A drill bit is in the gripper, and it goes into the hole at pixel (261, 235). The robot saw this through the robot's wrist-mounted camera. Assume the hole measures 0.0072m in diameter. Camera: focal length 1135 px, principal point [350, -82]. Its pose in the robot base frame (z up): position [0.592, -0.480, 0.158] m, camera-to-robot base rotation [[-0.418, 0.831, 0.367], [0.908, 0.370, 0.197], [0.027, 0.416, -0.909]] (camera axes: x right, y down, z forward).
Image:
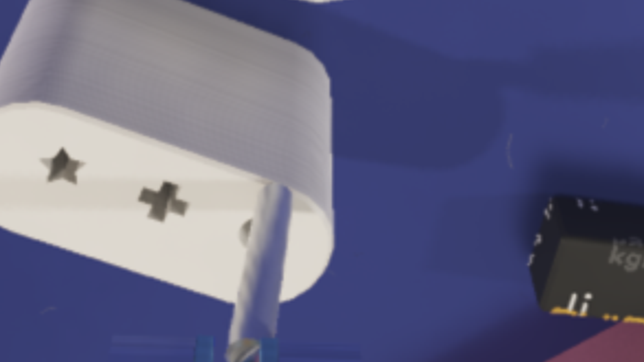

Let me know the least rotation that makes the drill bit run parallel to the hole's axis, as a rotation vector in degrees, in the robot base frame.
[-5, 2, 0]

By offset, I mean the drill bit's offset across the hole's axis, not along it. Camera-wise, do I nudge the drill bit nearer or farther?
farther

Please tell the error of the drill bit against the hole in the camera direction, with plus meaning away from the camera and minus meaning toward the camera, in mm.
-7.7 mm

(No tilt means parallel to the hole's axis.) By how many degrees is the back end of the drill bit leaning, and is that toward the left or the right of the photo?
4°, toward the left.

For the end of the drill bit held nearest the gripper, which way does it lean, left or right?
left

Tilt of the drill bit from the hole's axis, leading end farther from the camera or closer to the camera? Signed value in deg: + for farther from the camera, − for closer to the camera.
+4

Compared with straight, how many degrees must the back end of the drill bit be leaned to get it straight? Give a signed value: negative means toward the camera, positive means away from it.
+4°

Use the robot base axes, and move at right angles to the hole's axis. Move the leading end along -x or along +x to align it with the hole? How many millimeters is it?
+x, 7.8 mm

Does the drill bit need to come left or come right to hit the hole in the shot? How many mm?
Left, 1.8 mm

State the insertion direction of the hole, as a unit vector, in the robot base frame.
[0.00, 0.00, -1.00]

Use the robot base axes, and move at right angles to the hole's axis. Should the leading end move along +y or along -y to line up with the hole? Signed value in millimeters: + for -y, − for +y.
-0.9

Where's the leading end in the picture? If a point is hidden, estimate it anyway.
[276, 197]

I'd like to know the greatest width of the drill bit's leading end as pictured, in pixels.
30 px

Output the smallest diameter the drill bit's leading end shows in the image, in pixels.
25 px

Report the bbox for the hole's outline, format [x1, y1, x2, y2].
[238, 216, 285, 253]

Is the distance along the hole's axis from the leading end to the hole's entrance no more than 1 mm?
Yes

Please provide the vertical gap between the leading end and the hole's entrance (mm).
0.4 mm

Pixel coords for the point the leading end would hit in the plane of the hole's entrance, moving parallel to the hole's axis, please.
[276, 195]

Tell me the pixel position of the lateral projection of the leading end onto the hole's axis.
[261, 236]

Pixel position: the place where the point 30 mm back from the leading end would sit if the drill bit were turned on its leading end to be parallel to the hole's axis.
[268, 347]
